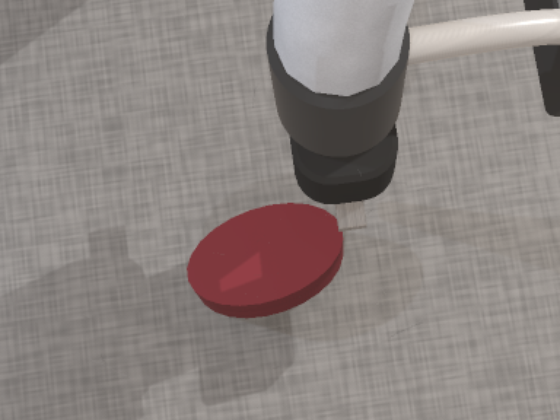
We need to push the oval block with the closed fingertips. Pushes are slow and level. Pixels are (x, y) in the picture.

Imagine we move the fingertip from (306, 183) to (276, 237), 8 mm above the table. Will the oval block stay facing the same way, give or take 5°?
Yes
